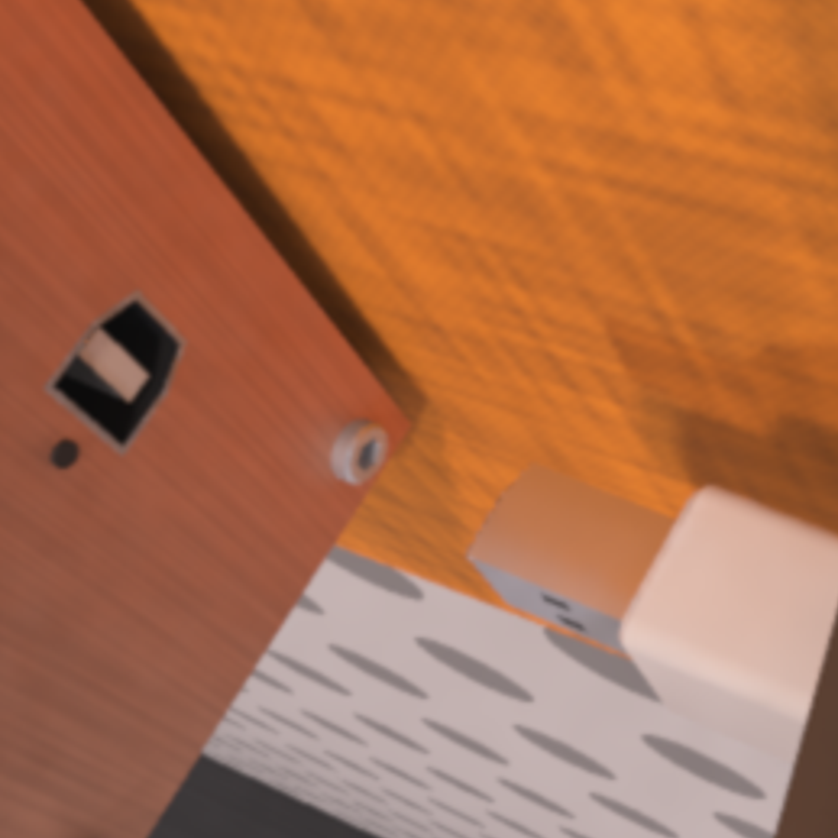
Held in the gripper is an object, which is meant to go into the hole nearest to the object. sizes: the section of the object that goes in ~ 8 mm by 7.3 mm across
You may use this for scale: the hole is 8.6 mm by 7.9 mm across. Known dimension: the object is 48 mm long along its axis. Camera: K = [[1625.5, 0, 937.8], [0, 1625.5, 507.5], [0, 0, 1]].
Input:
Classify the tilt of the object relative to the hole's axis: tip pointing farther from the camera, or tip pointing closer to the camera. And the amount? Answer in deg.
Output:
0°
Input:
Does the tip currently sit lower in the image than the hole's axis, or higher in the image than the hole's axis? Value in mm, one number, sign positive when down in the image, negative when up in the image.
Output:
-0.1
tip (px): (514, 529)
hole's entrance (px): (124, 369)
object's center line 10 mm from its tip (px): (653, 586)
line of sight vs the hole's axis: 50°
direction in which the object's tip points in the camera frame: [-0.91, -0.35, 0.23]
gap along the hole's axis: 30.6 mm
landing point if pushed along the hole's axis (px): (124, 368)
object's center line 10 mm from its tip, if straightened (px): (653, 586)
